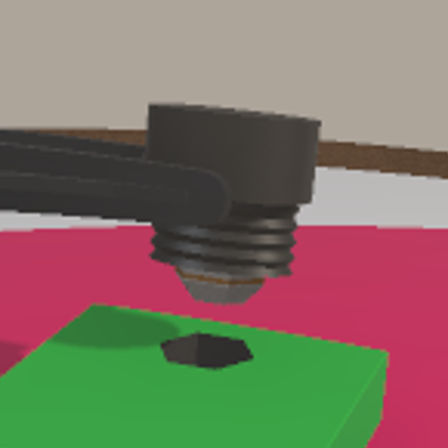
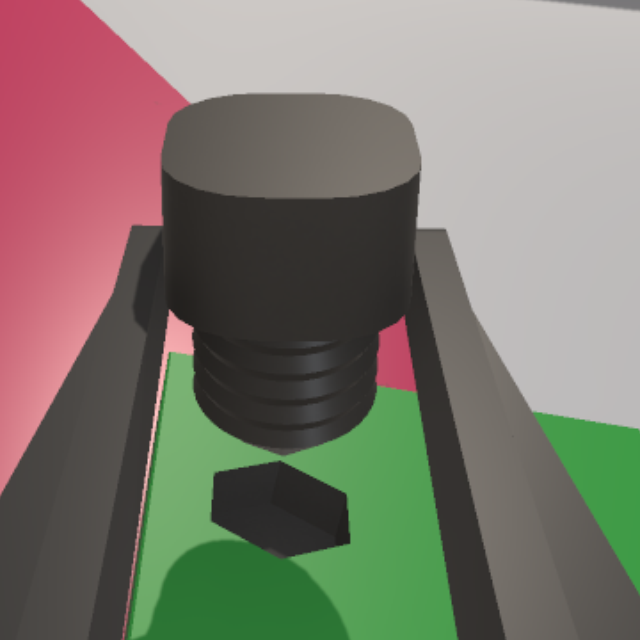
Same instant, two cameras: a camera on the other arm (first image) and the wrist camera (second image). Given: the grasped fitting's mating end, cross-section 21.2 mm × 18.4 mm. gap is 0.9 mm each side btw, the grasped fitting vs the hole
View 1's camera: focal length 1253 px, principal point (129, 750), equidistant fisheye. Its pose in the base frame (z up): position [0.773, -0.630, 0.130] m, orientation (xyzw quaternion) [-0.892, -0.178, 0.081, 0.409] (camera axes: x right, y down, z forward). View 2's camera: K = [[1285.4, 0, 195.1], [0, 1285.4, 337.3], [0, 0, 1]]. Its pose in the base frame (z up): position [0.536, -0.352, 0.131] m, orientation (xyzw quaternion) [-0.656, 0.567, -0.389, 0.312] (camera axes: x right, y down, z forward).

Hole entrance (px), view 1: (206, 350)
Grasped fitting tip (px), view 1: (216, 299)
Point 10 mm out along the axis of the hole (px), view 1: (207, 310)
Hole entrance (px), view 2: (280, 507)
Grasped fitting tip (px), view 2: (283, 430)
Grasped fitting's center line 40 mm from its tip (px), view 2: (289, 166)
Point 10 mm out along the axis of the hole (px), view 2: (294, 451)
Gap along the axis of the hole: 12.3 mm
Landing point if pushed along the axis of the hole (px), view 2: (267, 498)
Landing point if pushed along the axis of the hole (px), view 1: (215, 348)

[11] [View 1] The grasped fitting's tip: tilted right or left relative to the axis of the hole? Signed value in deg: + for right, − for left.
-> -4

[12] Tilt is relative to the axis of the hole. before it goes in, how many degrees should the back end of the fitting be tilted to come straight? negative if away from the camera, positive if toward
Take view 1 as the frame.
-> +9°

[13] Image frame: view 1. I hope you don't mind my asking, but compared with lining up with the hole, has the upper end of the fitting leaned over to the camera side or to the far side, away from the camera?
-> Far side

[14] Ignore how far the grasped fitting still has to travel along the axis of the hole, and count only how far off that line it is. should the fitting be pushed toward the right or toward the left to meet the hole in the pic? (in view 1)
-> toward the left

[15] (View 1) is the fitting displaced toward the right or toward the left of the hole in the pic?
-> toward the right

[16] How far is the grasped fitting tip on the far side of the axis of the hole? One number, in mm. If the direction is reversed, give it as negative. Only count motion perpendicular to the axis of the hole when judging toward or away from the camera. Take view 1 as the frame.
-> +1.4

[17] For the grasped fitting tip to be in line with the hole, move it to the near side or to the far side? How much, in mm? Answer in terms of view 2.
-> Near side, 1.2 mm

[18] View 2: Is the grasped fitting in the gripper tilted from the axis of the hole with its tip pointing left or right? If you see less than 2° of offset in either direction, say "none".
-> Right

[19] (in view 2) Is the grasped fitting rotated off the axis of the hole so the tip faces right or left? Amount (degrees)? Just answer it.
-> Right, 10°
